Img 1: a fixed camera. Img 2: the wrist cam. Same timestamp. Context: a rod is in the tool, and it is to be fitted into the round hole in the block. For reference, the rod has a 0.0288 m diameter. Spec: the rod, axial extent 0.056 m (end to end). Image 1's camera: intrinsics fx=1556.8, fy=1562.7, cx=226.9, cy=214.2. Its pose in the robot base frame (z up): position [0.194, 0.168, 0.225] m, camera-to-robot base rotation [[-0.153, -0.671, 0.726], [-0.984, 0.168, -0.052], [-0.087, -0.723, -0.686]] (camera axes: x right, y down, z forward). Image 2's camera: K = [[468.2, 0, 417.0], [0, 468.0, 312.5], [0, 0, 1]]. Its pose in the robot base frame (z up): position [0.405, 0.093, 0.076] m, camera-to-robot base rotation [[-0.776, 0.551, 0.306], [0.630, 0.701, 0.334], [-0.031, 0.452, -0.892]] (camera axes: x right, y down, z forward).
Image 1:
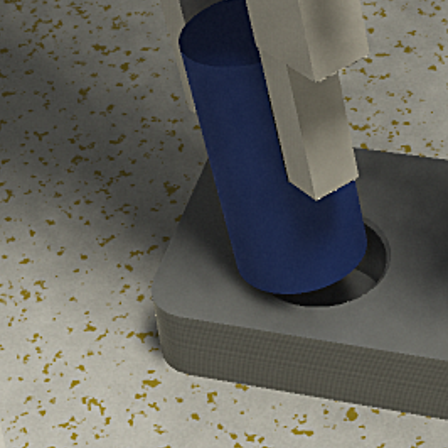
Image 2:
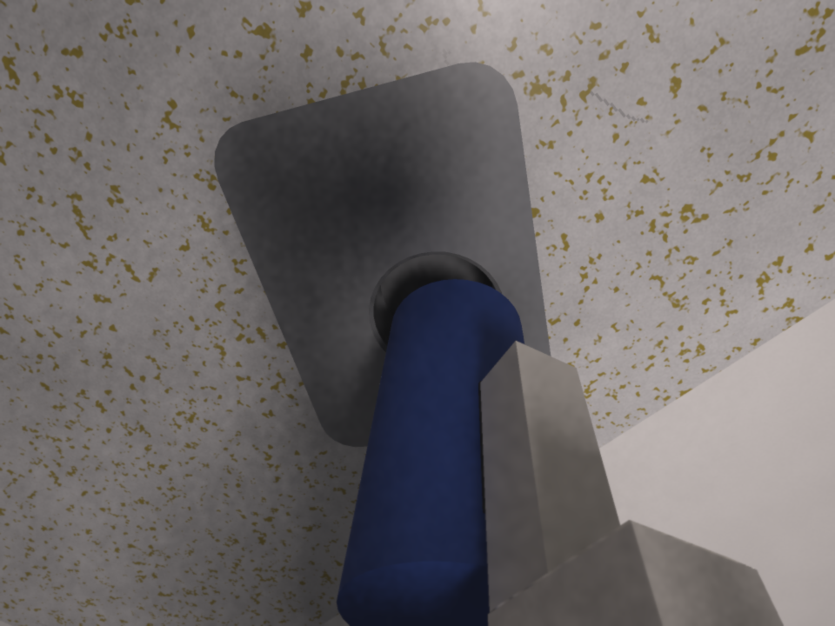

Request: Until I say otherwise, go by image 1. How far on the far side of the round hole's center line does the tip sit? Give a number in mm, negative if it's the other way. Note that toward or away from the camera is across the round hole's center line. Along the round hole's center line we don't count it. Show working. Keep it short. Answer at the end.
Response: Image 1: tip at (301, 250), round hole at (320, 255)
Image 2: tip at (455, 334), round hole at (436, 316)
Let g be the gap along the axis, d the offset away from image 1's camera, and s the offset to the right in image 1
s ≈ -4.0 mm
In image 1 it looks 1.2 mm out along the axis: 0.71 g + 0.71 d + 0.01 s = 1.2
In image 2 it looks 4.2 mm across the axis (right is positive): -0.87 d - 0.49 s = 4.2
Solving: g = 4.3 mm, d = -2.6 mm
Answer: -2.6
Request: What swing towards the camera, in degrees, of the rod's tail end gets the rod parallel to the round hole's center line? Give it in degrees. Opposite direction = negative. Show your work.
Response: If it were straight, the rod would be seen about 45° from end-on
It's seen about 53° from end-on
Its tail end leans 53 - 45 = 8° away from the camera, so its tip points towards the camera
Answer: 8
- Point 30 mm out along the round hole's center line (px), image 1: (313, 153)
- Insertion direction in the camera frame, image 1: [0.09, 0.72, 0.69]
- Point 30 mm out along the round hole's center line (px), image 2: (437, 396)
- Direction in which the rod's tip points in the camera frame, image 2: [0.08, -0.60, 0.80]
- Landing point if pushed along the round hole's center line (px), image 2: (455, 324)
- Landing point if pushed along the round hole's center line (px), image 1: (302, 264)
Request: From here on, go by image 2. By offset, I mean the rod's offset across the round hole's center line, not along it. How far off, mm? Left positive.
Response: -4.1 mm
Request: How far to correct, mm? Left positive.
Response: 4.1 mm
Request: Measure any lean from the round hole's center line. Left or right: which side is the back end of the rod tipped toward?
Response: Left
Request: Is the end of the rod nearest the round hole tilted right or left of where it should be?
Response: right
